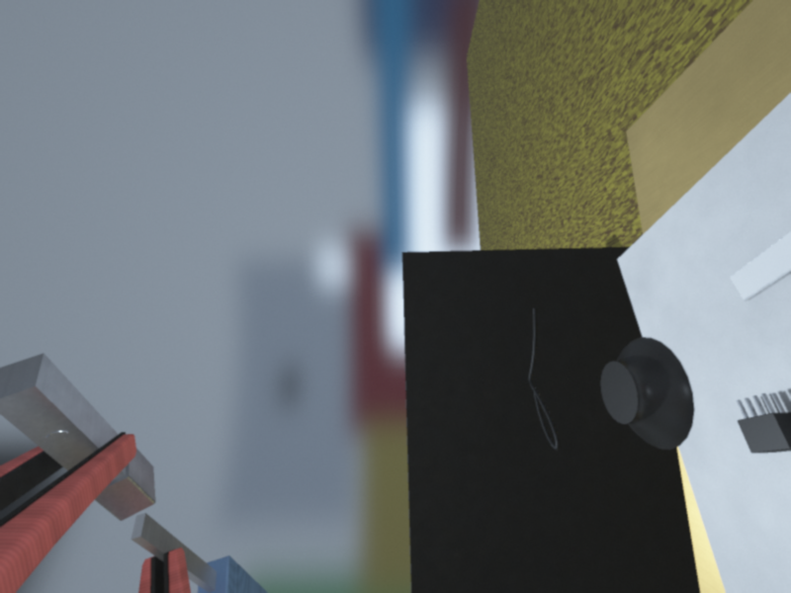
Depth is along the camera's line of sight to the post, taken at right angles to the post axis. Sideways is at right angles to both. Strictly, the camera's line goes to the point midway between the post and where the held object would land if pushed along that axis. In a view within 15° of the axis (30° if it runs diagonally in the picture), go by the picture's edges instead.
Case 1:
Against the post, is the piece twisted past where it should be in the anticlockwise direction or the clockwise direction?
anticlockwise

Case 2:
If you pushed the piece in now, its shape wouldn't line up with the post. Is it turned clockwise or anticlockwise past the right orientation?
It's turned anticlockwise past it.

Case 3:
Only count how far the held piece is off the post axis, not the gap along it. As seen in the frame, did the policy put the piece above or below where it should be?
Above

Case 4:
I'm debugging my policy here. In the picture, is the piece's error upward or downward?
Upward

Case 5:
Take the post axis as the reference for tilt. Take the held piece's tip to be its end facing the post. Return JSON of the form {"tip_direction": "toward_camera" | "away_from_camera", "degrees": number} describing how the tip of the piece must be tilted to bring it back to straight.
{"tip_direction": "away_from_camera", "degrees": 2}

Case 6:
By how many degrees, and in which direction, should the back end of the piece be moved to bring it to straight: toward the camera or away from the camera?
2°, toward the camera

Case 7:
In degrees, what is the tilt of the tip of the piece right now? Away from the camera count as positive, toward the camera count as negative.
-2°

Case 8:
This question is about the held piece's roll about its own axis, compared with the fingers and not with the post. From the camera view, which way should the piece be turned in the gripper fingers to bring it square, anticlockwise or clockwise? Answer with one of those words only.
clockwise

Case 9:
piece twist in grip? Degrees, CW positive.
-31°

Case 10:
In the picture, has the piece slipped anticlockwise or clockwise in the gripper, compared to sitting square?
anticlockwise
